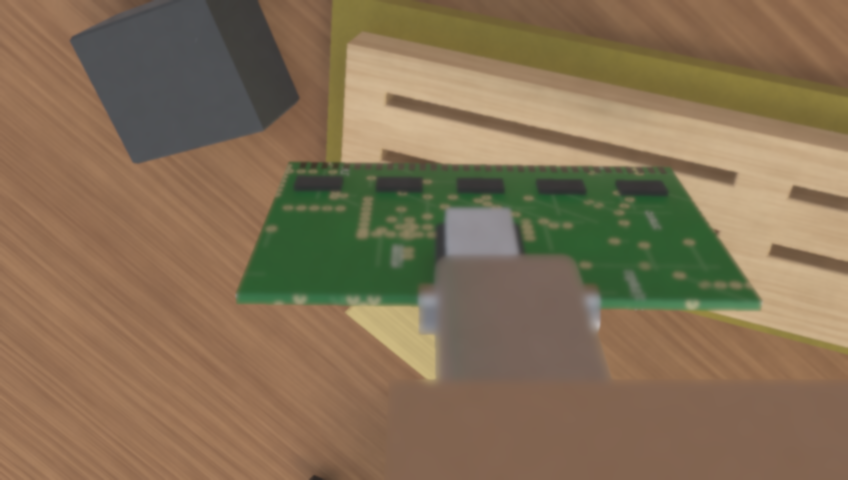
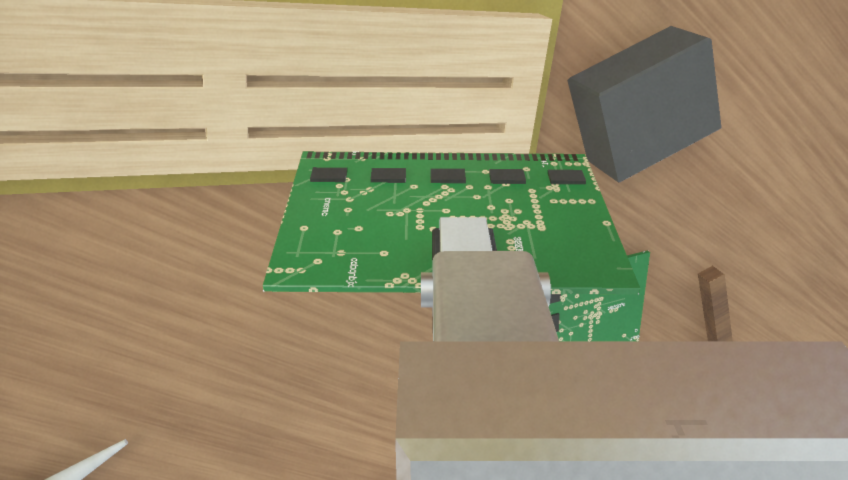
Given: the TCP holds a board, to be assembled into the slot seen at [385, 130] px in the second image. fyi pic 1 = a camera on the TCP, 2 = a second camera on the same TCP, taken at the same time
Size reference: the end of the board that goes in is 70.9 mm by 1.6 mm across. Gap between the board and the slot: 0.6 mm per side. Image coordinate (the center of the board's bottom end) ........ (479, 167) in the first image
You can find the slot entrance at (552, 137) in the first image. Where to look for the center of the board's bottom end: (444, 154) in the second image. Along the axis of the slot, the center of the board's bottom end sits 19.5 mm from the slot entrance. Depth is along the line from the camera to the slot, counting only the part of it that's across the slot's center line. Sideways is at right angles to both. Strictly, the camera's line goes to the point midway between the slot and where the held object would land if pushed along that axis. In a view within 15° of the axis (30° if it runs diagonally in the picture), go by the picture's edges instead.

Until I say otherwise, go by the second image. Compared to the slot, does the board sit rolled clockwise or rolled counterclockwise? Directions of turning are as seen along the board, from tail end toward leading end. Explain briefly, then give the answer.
Across its leading end, its midline runs from (308, 153) to (578, 156)
Matched to the slot, that would run from (308, 141) to (575, 168)
So it's rolled about 6° counterclockwise
Answer: Counterclockwise
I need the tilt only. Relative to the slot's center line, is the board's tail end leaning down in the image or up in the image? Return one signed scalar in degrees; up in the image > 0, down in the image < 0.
-6
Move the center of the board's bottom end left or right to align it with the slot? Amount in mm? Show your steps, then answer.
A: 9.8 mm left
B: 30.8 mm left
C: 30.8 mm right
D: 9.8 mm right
Leading end at (444, 154), slot at (385, 130)
Gap along the axis ≈ 19.5 mm
Pushed straight in, it lands at (419, 129)
Its miss has a component of 34.6 px right
Scale that way ≈ 3.52 px/mm
Offset = 34.6 / 3.52 = 9.8 mm
Answer: A
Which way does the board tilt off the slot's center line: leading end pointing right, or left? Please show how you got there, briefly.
Leading end at (444, 154)
20 mm back along its center line: (446, 197)
If it were straight, that would be at (474, 186)
The difference has a component of 26.1 px left
At about 4.14 px/mm, that's 26.1 / 4.14 = 6.3 mm
Its tail end leans asin(6.3 / 20) = 18° that way, so its leading end points right
Answer: Right
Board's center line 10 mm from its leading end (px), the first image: (482, 187)
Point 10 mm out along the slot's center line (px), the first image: (542, 158)
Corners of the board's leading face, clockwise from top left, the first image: (296, 161), (662, 166), (661, 174), (297, 169)
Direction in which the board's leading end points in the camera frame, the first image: [0.00, -0.41, 0.91]
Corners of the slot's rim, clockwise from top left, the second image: (249, 127), (505, 123), (503, 133), (249, 138)
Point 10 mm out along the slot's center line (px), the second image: (395, 143)
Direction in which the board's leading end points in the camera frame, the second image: [0.00, -0.58, 0.81]
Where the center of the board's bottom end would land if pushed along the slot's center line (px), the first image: (505, 127)
